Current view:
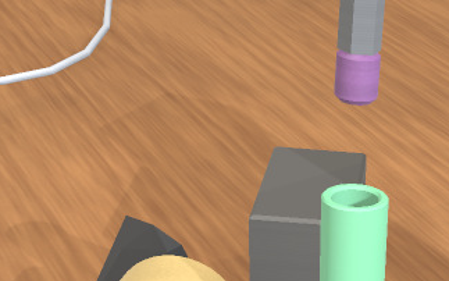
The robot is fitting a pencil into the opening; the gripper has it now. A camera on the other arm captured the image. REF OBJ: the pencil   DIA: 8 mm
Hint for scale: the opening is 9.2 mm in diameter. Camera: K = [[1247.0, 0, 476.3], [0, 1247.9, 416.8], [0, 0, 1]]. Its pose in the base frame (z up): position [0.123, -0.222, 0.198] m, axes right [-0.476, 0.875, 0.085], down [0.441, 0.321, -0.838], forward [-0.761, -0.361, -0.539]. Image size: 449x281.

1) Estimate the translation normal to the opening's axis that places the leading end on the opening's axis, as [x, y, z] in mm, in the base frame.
[-0.3, 0.5, 0.0]
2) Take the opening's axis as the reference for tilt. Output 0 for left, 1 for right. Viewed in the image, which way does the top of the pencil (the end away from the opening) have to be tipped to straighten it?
0
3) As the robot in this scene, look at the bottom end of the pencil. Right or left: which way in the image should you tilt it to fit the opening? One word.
right
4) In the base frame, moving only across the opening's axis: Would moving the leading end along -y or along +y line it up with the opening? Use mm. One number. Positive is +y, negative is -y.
+0.5
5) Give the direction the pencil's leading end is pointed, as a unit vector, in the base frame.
[0.04, -0.02, -1.00]
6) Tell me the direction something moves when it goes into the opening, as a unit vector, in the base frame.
[0.00, 0.00, -1.00]
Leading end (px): (355,100)
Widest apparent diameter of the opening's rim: 48 px
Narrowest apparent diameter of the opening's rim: 19 px
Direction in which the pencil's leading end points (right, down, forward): [-0.12, 0.85, 0.52]
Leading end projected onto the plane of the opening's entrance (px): (352,195)
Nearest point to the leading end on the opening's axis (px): (358,100)
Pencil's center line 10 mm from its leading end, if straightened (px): (357,45)
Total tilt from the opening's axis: 3 deg
